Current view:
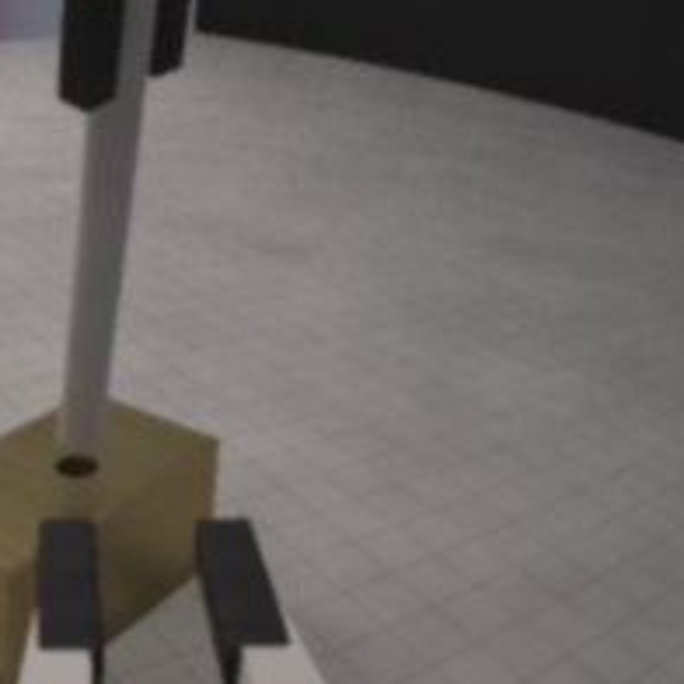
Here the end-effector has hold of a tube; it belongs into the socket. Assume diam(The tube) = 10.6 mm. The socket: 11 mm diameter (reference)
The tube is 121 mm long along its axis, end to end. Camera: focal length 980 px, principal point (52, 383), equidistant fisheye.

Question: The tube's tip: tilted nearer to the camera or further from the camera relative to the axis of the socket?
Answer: further
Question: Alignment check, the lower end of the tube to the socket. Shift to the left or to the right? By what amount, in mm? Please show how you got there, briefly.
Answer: Tip at (80, 437), socket at (77, 466)
Gap along the axis ≈ 8.3 mm
Pushed straight in, it lands at (79, 466)
Its miss has a component of 2.9 px to the right
Scale that way ≈ 4.08 px/mm
Offset = 2.9 / 4.08 = 0.7 mm
=> 0.7 mm left
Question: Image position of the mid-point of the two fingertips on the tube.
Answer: (121, 82)
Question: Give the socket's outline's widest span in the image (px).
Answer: 45
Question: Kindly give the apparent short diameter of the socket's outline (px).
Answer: 22
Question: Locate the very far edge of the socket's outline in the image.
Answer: (77, 455)
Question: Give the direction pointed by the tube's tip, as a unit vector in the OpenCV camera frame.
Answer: [-0.05, 0.70, 0.71]
